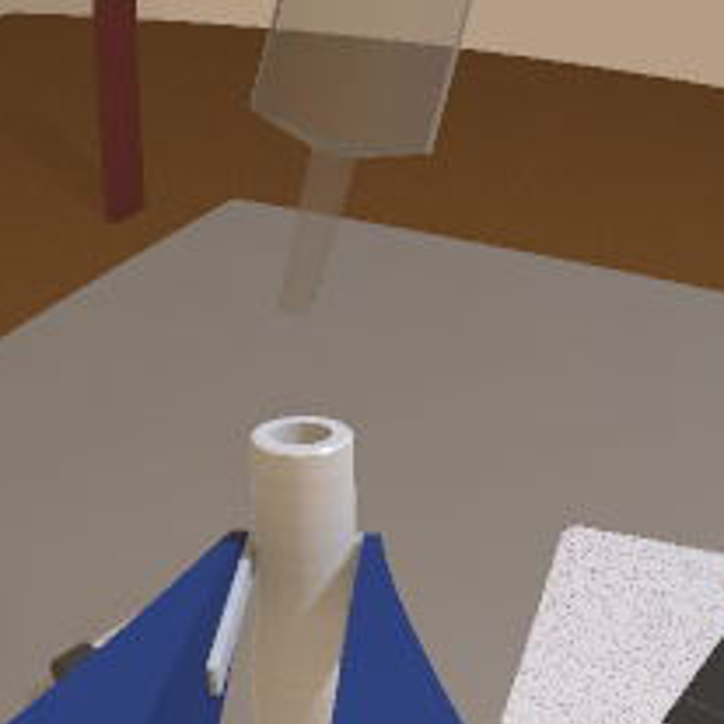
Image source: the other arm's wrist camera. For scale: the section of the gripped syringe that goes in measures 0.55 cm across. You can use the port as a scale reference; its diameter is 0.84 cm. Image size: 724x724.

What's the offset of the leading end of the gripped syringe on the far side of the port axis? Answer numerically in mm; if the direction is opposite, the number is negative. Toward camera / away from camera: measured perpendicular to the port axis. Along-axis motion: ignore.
-0.8

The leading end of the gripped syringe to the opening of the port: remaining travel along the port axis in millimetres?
17.0 mm

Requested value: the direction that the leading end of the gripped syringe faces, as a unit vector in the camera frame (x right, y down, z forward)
[-0.26, 0.92, 0.28]

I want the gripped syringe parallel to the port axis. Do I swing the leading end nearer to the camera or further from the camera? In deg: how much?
2° nearer

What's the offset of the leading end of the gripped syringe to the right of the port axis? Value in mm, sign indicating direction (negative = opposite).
-0.3

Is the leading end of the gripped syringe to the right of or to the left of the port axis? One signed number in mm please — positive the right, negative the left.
-0.3

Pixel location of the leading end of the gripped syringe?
[295, 311]

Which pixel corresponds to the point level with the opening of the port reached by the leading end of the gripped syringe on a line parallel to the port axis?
[299, 435]

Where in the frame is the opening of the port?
[301, 433]

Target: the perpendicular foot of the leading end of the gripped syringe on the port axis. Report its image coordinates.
[297, 309]
